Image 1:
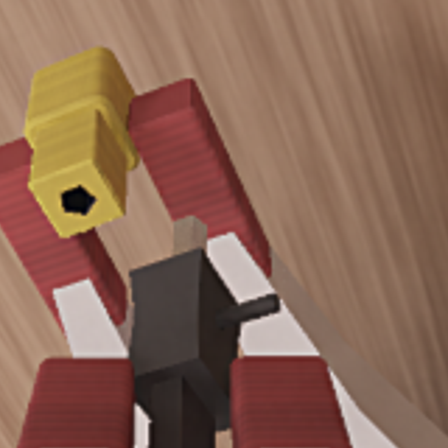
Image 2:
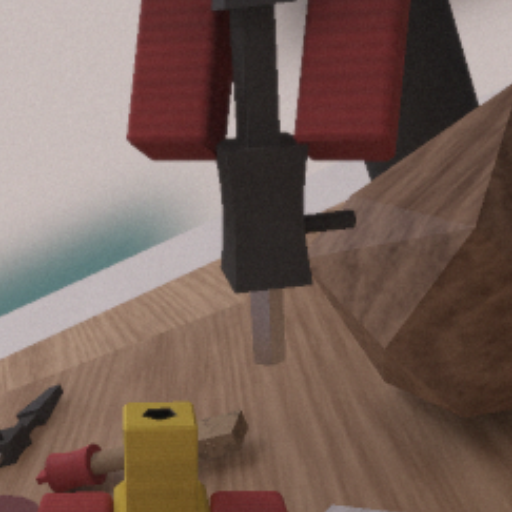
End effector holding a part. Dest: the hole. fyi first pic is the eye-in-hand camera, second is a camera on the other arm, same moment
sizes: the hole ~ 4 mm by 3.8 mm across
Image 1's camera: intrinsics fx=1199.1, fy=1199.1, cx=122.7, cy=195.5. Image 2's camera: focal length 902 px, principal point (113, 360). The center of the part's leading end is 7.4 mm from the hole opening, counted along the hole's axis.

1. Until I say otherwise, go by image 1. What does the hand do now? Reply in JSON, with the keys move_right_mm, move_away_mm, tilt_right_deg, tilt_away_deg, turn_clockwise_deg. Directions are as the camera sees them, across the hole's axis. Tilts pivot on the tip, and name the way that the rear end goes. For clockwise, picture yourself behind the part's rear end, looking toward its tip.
{"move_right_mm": -12.5, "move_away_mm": 2.3, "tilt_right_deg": 2, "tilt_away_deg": -5, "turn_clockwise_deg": 3}
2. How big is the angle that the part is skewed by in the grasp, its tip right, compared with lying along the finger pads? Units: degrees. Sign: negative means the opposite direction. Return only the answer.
2
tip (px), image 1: (189, 226)
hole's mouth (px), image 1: (77, 200)
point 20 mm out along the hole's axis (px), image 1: (66, 318)
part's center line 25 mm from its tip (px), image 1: (183, 411)
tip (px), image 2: (268, 360)
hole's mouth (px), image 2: (159, 413)
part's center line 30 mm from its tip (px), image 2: (254, 82)
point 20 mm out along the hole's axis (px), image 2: (156, 245)
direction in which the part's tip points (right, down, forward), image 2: [0.11, 0.93, 0.36]
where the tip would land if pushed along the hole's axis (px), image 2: (267, 421)
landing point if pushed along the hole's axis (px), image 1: (188, 187)
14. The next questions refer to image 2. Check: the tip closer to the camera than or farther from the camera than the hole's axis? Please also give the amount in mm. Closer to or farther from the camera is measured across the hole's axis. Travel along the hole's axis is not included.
closer, 2.3 mm
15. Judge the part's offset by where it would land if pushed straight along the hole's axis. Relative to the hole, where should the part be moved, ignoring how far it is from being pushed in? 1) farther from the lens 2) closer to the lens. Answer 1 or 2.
1
